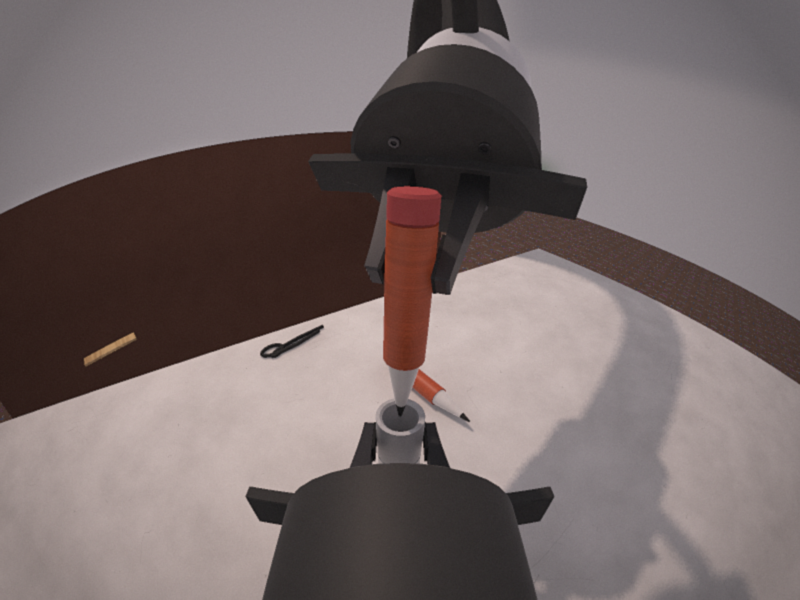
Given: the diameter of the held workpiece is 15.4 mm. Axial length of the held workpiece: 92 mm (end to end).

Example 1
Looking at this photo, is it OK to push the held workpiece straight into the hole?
Yes. It's lined up and straight, so push it straight in.
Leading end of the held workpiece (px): [400, 415]
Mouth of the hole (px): [400, 415]
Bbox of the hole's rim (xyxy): [381, 402, 419, 430]
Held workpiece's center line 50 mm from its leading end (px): [406, 317]
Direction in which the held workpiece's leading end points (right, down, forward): [-0.04, 0.87, 0.49]
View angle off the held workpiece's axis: 41 degrees

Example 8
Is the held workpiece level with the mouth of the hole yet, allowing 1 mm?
Yes
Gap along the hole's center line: 0.2 mm
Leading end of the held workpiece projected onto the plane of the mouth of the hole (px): [400, 415]
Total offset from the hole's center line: 0.2 mm
